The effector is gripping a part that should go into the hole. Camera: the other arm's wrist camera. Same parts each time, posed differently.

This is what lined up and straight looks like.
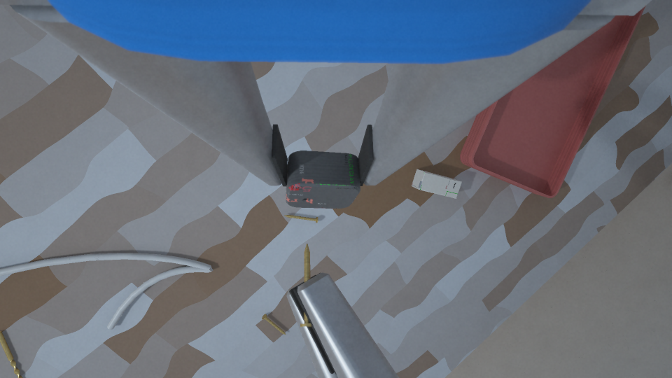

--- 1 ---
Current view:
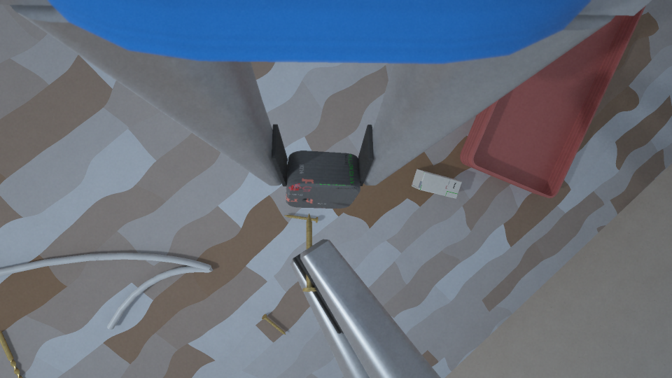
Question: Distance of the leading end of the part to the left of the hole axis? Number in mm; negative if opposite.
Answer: -0.9
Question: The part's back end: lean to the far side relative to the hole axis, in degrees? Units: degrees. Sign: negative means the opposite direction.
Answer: 0

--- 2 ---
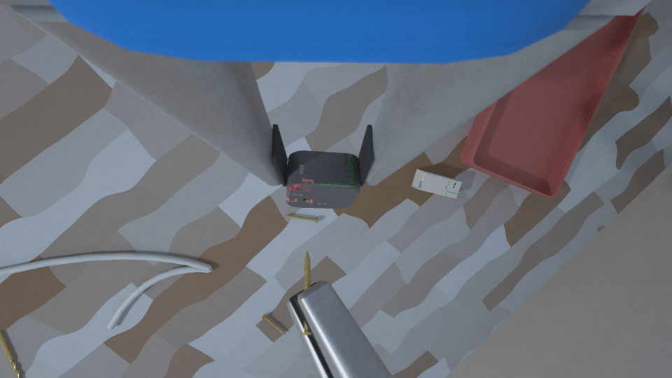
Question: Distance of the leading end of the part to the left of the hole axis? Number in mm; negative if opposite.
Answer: 0.0
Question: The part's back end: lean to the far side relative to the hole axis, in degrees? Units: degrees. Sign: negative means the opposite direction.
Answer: 0

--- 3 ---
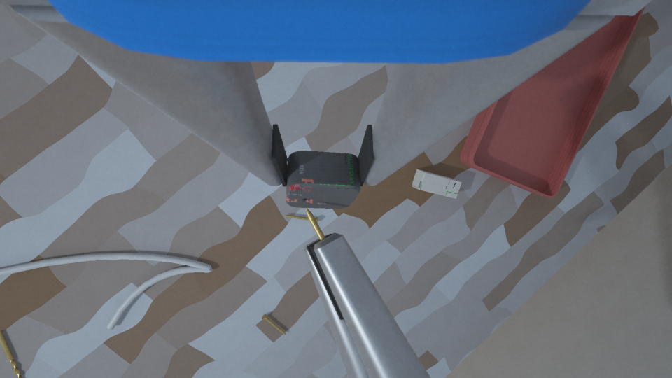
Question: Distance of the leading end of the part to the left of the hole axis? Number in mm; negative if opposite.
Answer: 0.5
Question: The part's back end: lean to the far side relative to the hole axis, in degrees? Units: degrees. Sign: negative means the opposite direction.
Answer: 22

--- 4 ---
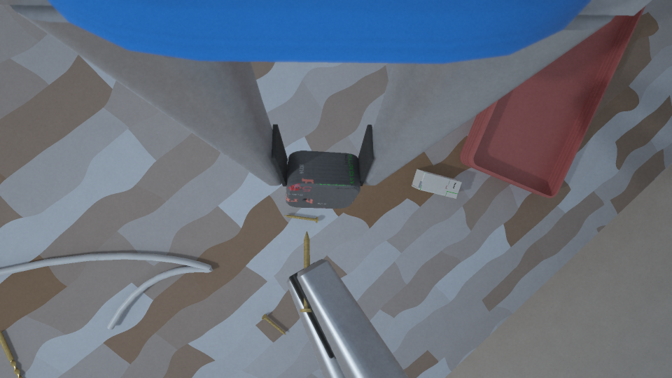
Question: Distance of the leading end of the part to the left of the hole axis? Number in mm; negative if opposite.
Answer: 0.1
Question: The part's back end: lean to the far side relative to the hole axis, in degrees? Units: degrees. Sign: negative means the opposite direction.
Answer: 0

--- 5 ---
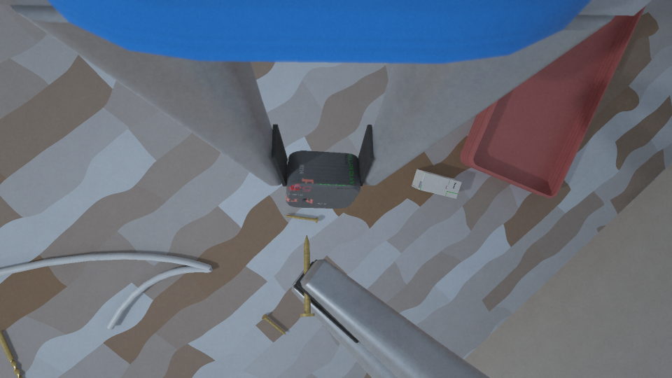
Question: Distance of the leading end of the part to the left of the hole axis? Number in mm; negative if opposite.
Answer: 0.2
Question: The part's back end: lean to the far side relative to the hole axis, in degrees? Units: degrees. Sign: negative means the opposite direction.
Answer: 0
